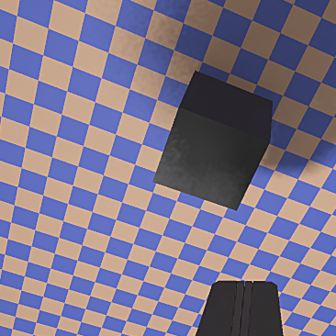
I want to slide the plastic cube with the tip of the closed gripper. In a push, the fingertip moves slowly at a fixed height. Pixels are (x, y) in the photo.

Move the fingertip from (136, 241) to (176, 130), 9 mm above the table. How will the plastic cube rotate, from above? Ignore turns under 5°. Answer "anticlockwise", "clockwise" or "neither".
clockwise
